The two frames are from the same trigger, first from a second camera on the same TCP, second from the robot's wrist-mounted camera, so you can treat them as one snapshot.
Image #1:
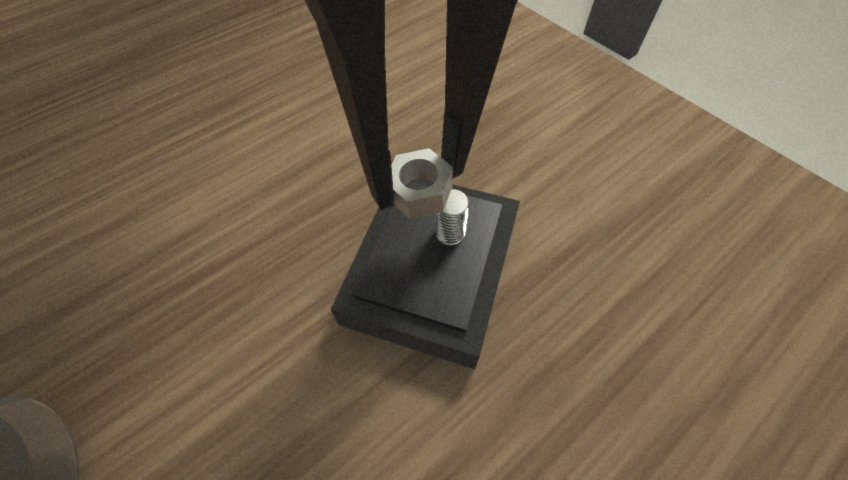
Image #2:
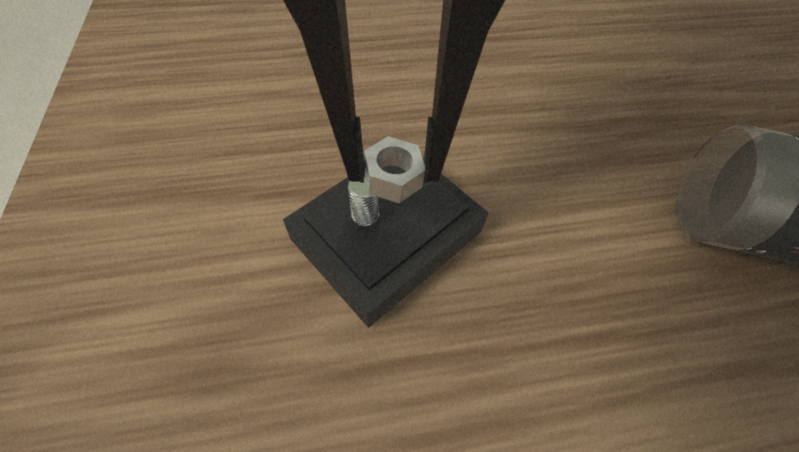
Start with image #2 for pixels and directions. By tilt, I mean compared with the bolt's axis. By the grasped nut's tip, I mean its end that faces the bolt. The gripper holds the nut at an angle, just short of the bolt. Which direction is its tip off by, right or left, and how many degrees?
Left, 3.2 degrees

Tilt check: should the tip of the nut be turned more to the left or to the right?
right

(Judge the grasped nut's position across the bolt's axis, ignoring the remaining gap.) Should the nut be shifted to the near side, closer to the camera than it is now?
No

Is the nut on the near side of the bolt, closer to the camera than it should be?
Yes

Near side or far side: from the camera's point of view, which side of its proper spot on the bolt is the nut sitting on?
Near side

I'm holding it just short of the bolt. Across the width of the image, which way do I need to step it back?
To the left.

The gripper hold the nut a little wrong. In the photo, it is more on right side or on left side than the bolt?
Right side

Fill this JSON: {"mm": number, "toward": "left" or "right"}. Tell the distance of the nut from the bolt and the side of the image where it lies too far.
{"mm": 11, "toward": "right"}
